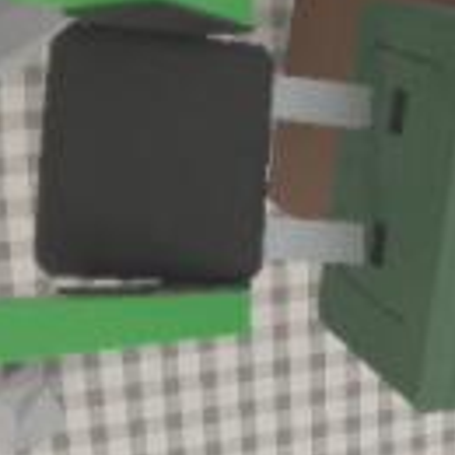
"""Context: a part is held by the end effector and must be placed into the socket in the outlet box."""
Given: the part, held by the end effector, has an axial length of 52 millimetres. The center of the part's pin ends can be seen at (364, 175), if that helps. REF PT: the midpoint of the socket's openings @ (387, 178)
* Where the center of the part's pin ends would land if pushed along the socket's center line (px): (380, 176)

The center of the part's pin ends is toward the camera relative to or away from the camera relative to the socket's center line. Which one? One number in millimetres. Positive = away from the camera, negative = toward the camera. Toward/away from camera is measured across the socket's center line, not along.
2.8

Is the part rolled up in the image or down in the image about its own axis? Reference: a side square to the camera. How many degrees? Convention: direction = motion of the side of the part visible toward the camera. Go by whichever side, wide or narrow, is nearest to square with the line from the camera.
5° up
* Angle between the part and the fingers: 39°

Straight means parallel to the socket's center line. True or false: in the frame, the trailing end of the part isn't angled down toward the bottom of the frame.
True

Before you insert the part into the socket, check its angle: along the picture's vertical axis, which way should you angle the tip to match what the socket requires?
Up

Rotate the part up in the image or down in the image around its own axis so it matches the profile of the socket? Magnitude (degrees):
17° down

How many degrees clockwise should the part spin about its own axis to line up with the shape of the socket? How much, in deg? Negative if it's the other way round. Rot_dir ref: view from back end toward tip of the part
17
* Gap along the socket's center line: 2.8 mm
